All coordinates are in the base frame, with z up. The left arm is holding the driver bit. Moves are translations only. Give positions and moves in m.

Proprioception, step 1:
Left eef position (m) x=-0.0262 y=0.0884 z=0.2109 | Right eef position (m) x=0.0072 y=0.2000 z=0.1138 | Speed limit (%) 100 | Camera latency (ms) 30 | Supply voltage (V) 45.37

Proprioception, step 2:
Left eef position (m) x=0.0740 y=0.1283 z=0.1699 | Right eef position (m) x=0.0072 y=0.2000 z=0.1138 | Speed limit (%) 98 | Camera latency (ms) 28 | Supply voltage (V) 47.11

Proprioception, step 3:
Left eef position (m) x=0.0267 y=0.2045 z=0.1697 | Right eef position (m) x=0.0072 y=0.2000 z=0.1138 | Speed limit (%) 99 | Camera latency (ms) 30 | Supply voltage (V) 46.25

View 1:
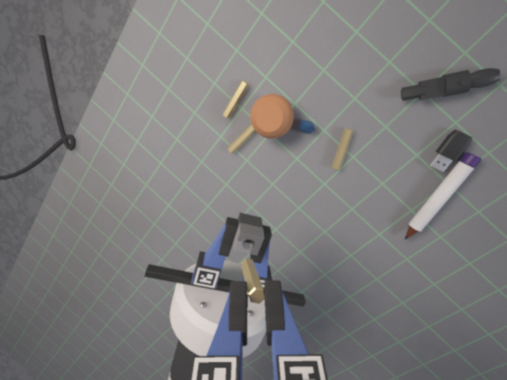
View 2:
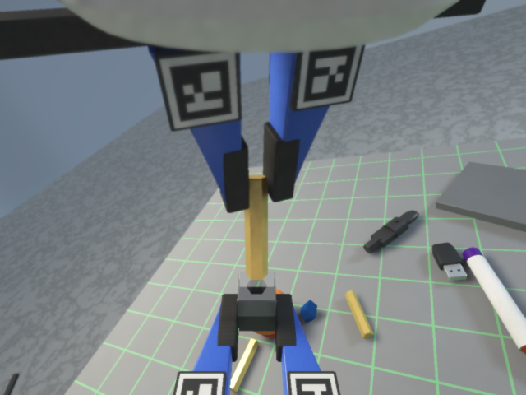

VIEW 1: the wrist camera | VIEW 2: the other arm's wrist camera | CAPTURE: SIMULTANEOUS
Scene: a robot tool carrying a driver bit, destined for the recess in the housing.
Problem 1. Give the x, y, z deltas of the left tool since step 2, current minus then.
x=-0.0473 y=0.0762 z=-0.0002
